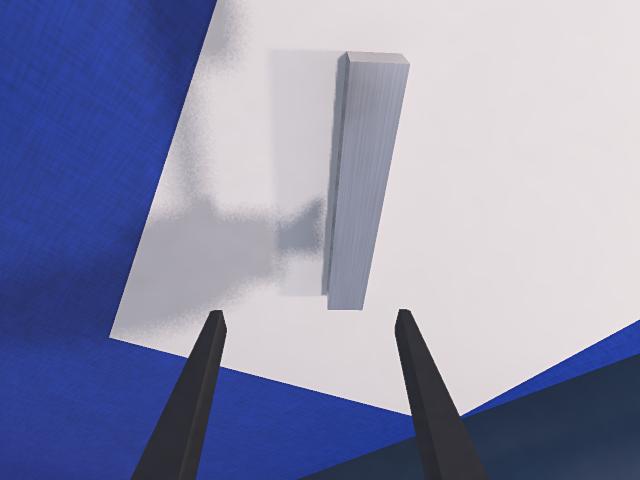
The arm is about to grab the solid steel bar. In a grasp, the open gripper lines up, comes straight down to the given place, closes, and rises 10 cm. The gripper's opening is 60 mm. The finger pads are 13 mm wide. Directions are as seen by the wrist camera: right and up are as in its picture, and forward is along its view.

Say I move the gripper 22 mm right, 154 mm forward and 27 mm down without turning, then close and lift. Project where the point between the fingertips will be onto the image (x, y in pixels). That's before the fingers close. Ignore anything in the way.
(344, 308)

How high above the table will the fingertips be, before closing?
10 mm

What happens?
The fingers miss it, and close on air.

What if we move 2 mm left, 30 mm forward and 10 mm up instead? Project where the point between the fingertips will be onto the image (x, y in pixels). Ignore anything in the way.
(307, 280)

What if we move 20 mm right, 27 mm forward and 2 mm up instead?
(358, 300)

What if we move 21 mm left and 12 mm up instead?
(252, 283)

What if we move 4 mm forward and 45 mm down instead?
(311, 442)
